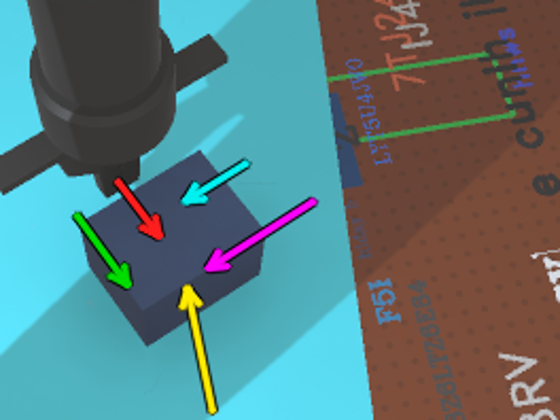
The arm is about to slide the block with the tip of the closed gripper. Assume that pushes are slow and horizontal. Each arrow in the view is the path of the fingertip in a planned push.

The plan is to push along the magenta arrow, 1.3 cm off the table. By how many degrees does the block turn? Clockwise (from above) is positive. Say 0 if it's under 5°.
22
